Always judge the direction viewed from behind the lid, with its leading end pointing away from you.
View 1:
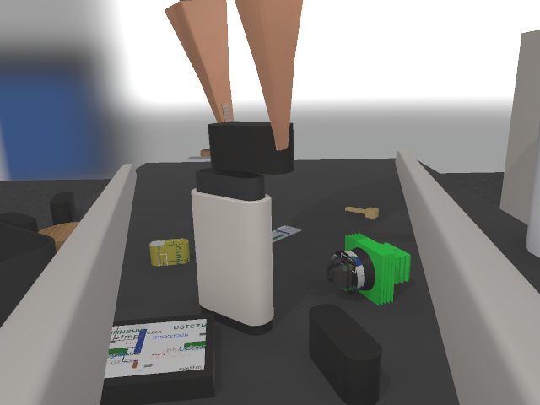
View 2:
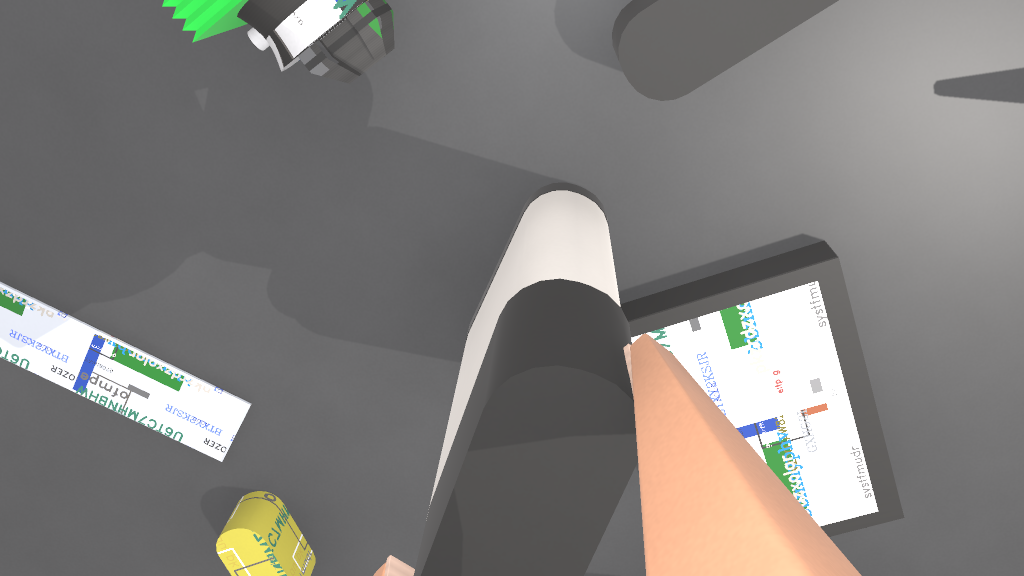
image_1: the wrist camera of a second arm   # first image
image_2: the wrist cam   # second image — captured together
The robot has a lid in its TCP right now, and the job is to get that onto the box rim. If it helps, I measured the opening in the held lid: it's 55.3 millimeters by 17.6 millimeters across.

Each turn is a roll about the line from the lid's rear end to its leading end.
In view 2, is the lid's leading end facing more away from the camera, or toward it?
away
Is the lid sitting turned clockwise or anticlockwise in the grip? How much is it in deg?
anticlockwise, 23°
